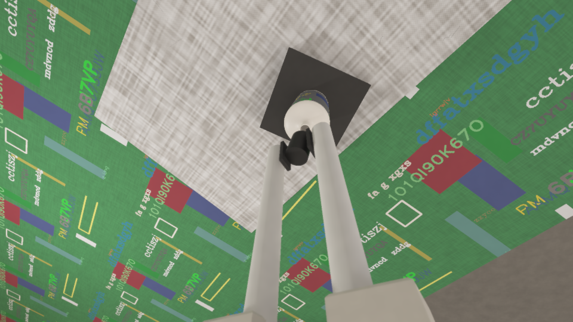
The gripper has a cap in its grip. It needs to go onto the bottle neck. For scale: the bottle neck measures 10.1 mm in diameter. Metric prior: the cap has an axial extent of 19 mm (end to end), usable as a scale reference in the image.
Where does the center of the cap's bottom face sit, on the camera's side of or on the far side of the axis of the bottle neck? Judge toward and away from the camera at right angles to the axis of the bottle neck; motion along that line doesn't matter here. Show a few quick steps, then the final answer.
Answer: Leading end at [302, 139], bottle neck at [305, 129]
Gap along the axis ≈ 45.6 mm
Pushed straight on, it lands at [307, 121]
Its miss has a component of 8.4 px towards the camera
Scale that way ≈ 1.14 px/mm
Offset = 8.4 / 1.14 = 7.4 mm
Final answer: Camera's side
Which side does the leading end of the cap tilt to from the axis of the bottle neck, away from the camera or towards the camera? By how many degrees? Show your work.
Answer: Leading end at [302, 139]
10 mm back along its center line: [299, 148]
If it were straight, that would be at [300, 144]
The difference has a component of 4.0 px away from the camera
At about 1.5 px/mm, that's 4.0 / 1.5 = 2.7 mm
Its rear end leans asin(2.7 / 10) = 16° that way, so its leading end points towards the camera
Final answer: Towards, 16°
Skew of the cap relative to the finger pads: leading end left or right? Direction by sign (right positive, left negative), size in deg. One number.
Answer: 12
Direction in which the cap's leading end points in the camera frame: [0.25, -0.62, 0.74]
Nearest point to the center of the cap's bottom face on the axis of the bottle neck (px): [299, 149]
